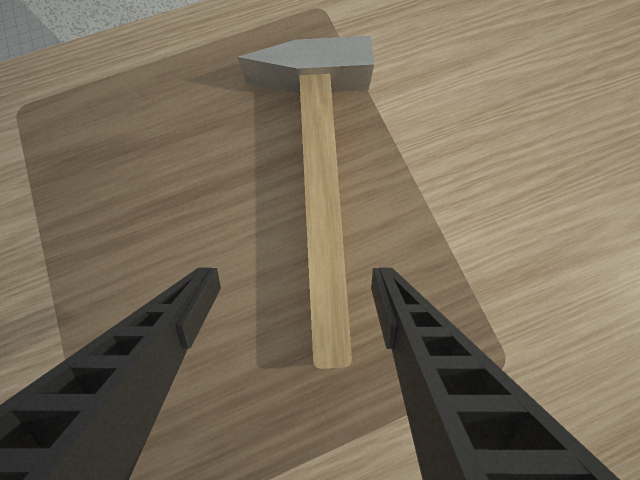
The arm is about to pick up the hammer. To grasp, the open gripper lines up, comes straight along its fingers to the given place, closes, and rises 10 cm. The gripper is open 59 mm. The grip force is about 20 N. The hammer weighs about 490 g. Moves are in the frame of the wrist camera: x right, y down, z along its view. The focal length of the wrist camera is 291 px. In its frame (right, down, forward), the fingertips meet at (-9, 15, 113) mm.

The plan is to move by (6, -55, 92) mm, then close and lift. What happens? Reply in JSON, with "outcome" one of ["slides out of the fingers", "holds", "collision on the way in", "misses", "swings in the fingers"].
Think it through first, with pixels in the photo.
Open fingertips: (273, 182) and (356, 182)
Their height above the table: 17 mm
Way in: clear.
The fingers overlap it by 7 mm from their tips.
Width at the pads: 23 mm
Once gripped, the pads press on it head-on.
Weight: about 490 g
Center of mass: (319, 82)
That's more twist than the pads can resist.
Answer: {"outcome": "swings in the fingers"}

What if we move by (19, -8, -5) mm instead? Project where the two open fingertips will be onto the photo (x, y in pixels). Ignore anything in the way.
(265, 259) and (424, 259)

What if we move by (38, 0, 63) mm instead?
(318, 264) and (415, 264)
